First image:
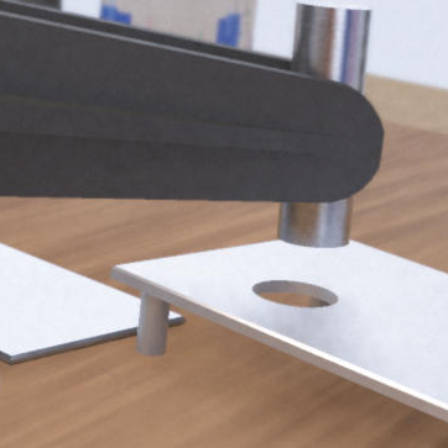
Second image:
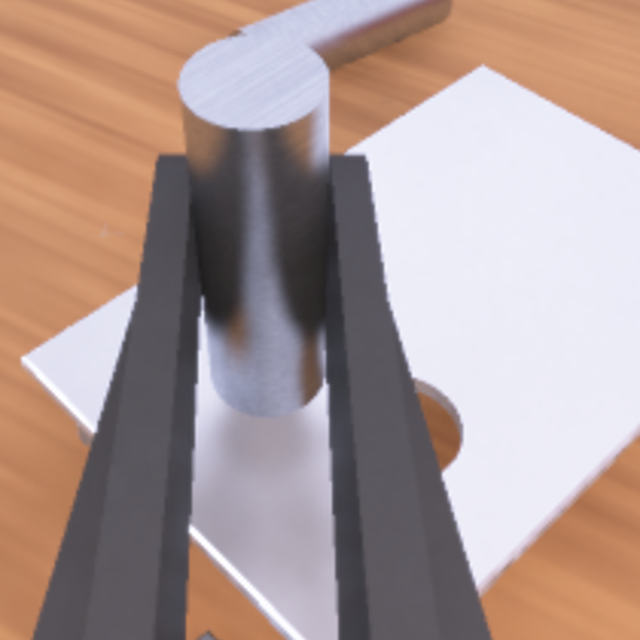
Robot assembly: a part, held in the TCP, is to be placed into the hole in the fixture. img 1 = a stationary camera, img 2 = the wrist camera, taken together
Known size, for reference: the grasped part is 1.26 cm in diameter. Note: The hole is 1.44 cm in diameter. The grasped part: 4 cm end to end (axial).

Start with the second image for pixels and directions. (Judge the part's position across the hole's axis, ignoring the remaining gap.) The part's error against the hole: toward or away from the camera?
Away
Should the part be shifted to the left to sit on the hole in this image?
No
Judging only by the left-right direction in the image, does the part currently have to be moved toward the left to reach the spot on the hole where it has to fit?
No
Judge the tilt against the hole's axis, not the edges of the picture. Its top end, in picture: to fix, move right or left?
right
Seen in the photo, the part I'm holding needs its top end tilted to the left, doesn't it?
No
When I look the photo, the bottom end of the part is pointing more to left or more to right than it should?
right
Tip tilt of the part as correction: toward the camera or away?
As correction, the tip should be tilted 2.3° toward the camera.
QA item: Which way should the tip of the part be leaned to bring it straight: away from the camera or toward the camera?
The tip should be leaned 2.3° toward the camera.
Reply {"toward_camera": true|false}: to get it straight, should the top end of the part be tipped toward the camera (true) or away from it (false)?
{"toward_camera": false}
